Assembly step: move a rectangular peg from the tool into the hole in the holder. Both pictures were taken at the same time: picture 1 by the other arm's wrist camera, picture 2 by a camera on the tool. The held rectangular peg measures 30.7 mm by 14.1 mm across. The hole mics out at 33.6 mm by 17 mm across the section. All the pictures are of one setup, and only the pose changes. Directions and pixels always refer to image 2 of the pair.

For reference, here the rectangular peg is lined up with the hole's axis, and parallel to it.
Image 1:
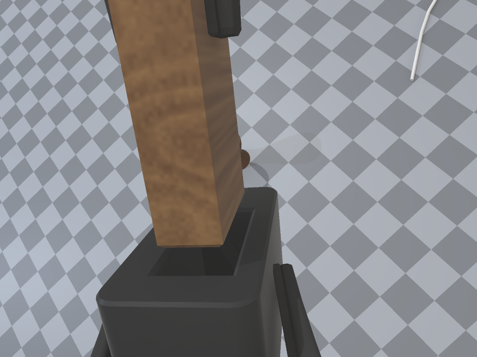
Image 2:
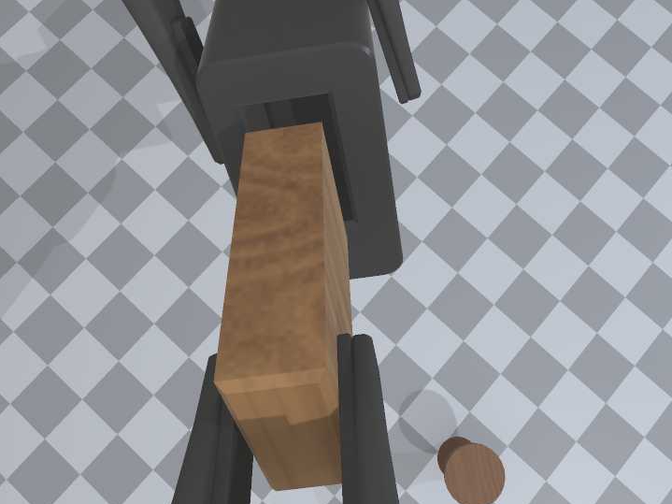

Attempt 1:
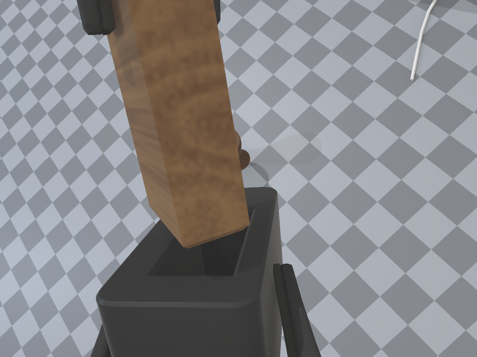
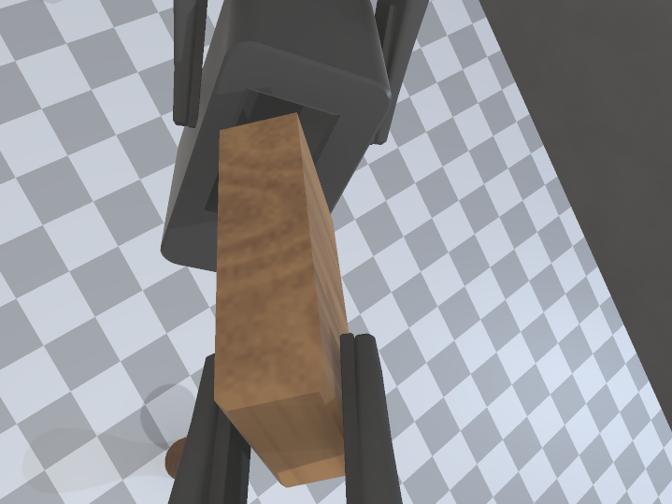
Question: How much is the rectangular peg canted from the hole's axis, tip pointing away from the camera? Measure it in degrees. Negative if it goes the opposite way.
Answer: -2
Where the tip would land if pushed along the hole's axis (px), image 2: [280, 153]
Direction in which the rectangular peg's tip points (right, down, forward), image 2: [-0.13, -0.72, 0.68]

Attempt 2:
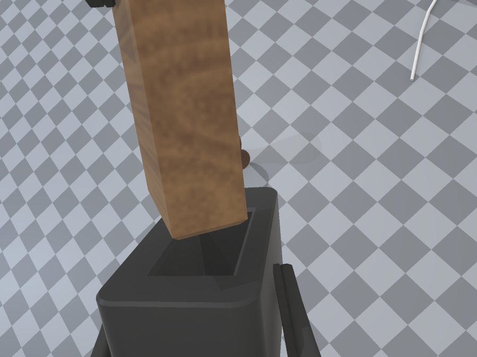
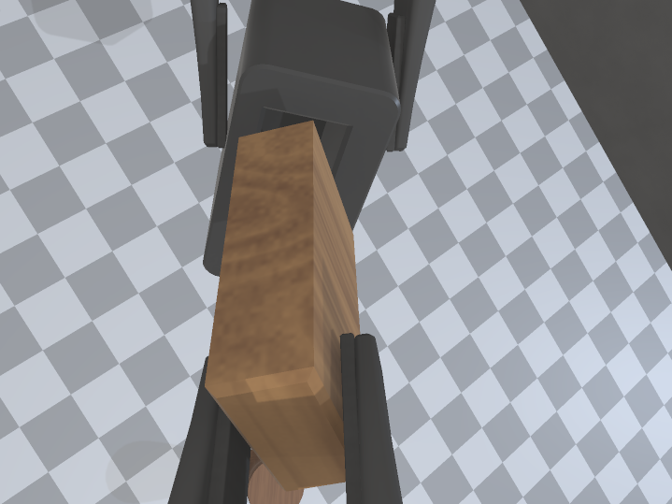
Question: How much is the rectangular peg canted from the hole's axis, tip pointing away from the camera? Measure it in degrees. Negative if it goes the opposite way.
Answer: 0
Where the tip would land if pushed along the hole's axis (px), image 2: [301, 150]
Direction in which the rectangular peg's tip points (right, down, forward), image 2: [-0.05, -0.67, 0.74]

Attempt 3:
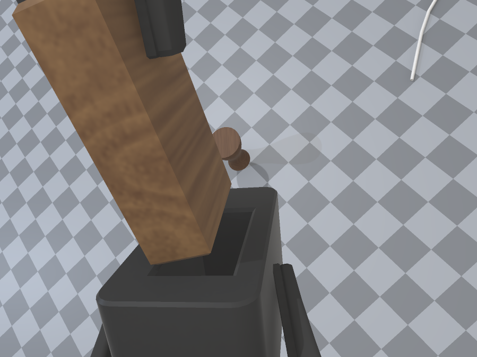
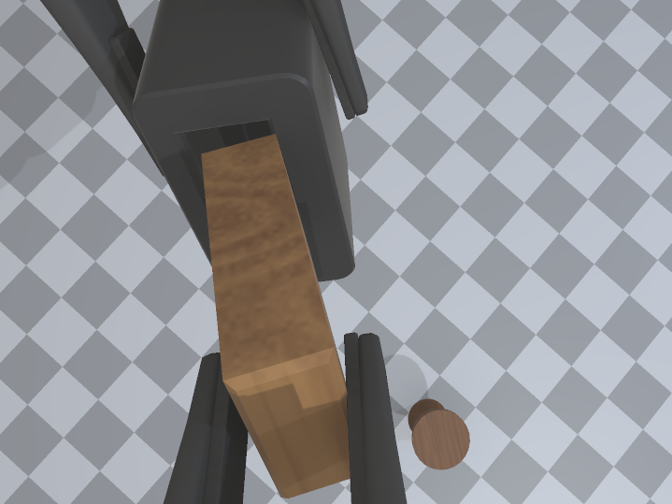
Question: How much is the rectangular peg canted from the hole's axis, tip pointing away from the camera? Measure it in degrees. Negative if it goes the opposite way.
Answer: 12
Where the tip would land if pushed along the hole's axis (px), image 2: [259, 189]
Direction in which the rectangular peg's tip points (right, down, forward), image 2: [-0.24, -0.60, 0.77]
